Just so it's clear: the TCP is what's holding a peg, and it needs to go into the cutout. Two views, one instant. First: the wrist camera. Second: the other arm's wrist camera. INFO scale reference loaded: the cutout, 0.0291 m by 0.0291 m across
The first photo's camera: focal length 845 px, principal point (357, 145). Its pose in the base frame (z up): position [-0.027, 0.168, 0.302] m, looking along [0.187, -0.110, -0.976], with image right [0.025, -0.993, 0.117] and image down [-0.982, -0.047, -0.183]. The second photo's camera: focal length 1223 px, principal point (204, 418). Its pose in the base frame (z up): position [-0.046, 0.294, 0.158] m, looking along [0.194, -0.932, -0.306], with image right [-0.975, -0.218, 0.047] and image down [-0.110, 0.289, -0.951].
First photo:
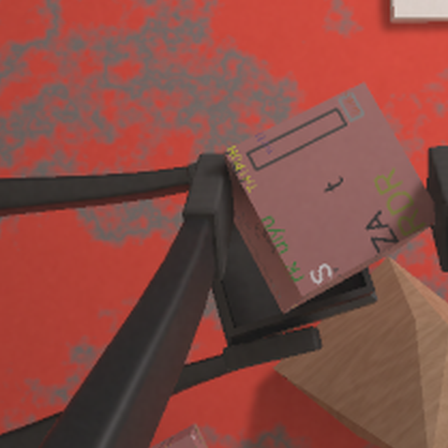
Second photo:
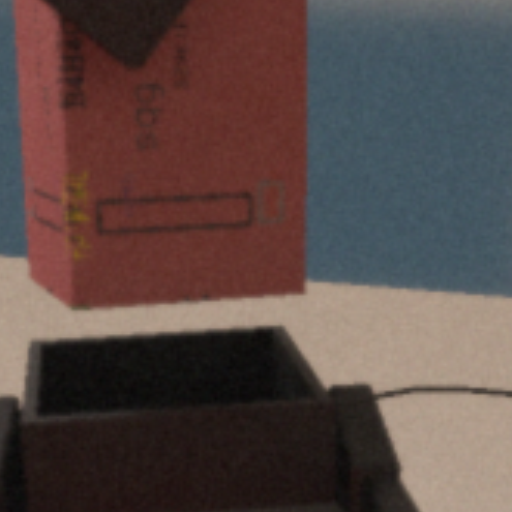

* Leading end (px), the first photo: (309, 226)
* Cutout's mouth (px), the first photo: (281, 241)
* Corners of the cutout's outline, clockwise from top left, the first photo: (197, 196), (326, 158), (366, 286), (233, 328)
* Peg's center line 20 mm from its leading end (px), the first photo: (320, 208)
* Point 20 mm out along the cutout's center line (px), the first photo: (281, 225)
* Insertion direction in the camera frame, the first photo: [-0.08, 0.26, 0.96]
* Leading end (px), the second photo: (159, 285)
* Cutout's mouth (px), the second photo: (167, 368)
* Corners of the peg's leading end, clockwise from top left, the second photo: (29, 278), (229, 265), (306, 294), (73, 310)
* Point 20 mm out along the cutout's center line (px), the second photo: (158, 191)
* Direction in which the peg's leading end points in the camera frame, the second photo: [0.02, 0.97, 0.25]
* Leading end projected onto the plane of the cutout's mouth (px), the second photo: (163, 354)
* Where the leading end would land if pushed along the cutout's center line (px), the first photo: (307, 233)

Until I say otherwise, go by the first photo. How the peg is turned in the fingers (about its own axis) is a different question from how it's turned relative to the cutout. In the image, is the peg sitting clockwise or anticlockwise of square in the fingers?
anticlockwise

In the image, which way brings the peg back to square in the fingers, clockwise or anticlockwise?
clockwise

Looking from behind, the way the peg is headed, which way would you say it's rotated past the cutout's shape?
Counterclockwise.

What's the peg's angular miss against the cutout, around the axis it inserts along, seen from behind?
11.8 degrees counterclockwise

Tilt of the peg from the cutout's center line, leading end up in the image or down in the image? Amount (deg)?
0.0 deg

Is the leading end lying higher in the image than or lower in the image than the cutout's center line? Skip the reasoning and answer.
Higher

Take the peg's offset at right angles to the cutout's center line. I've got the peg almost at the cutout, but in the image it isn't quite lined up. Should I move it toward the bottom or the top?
bottom
